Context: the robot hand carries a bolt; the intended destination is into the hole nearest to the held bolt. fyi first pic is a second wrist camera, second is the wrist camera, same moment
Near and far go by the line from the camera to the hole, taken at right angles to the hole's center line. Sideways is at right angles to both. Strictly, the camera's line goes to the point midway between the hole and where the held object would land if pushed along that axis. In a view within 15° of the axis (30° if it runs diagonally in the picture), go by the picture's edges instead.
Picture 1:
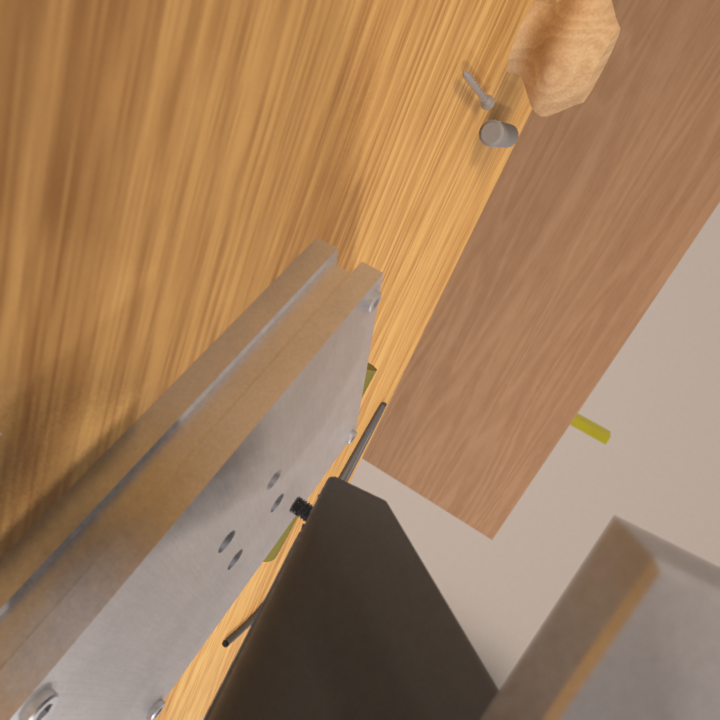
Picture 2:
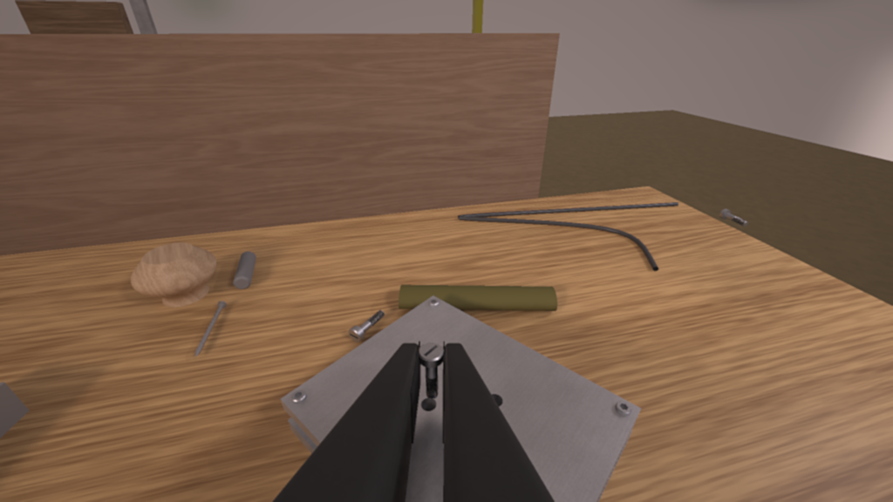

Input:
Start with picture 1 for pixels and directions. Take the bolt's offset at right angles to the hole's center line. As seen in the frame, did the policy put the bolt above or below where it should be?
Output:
Below
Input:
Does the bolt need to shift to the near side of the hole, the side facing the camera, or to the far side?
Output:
far
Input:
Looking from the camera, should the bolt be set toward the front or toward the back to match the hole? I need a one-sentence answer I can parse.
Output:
It should be set toward the back.
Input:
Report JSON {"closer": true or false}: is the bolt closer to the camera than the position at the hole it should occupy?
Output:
{"closer": true}
